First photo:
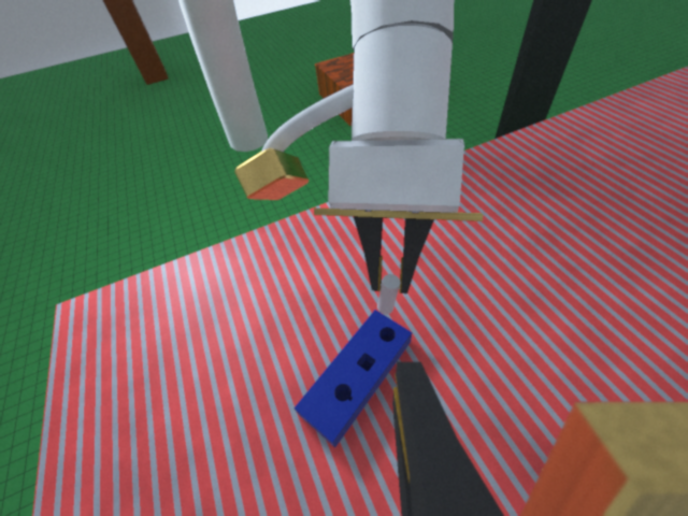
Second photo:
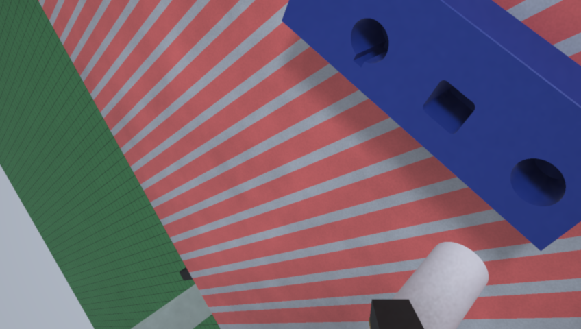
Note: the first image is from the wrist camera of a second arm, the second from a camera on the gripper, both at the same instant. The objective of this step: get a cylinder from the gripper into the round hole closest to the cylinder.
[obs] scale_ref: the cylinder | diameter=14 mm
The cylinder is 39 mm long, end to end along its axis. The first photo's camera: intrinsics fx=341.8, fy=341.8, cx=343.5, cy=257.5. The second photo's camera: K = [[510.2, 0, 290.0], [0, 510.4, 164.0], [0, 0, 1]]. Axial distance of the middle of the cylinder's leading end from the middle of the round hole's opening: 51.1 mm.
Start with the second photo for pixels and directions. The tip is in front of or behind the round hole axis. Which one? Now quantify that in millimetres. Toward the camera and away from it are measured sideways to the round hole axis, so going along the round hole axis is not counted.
2.0 mm in front
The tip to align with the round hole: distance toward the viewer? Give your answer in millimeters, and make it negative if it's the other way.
-2.0
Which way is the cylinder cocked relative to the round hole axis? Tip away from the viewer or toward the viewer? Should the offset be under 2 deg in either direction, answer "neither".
Toward
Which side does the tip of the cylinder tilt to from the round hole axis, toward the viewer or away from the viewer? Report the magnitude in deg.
6 deg toward
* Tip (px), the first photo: (385, 307)
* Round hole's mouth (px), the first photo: (387, 334)
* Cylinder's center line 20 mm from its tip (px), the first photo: (388, 294)
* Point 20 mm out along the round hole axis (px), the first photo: (387, 324)
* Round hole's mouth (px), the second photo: (537, 182)
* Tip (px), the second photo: (459, 266)
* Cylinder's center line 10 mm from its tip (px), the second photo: (438, 293)
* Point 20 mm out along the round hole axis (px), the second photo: (510, 213)
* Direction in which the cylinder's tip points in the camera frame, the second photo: [0.65, -0.50, 0.57]
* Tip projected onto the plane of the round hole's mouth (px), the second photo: (538, 176)
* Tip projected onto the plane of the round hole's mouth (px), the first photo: (385, 334)
